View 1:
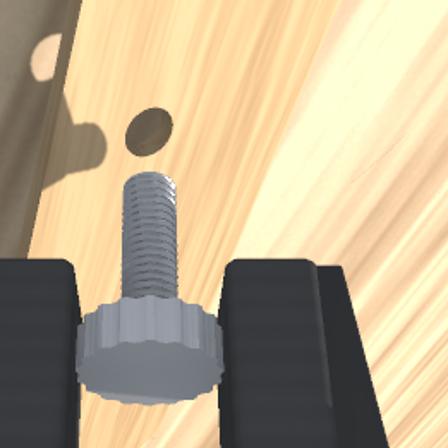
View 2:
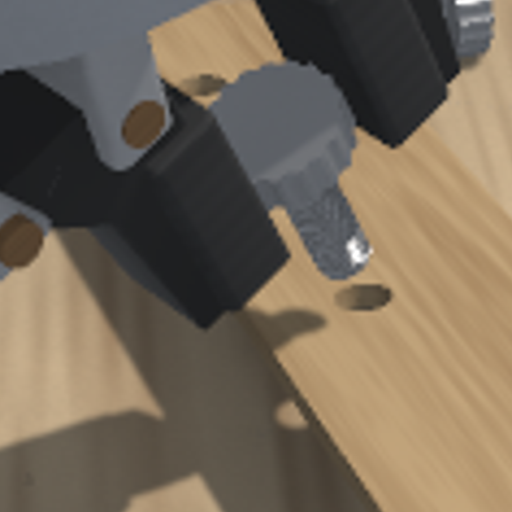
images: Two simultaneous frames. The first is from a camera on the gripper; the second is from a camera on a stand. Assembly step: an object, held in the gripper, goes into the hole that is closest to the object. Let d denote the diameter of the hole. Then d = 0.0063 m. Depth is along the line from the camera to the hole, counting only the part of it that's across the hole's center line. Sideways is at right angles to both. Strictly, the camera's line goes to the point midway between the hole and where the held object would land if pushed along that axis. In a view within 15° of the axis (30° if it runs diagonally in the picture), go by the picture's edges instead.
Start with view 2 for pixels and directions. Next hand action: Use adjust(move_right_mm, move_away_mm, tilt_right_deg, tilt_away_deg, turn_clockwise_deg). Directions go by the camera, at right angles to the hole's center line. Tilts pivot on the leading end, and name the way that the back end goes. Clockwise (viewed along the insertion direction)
adjust(1.6, 3.7, 14, 27, 0)
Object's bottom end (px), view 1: [149, 188]
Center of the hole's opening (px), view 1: [149, 132]
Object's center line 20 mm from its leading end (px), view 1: [149, 346]
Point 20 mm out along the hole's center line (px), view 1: [241, 233]
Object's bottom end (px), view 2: [343, 257]
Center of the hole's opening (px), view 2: [363, 297]
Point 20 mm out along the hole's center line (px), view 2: [348, 119]
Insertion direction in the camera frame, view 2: [0.02, 0.87, 0.50]
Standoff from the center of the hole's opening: 0.7 cm
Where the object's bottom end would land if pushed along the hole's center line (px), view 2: [348, 315]
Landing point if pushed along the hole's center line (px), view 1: [122, 156]
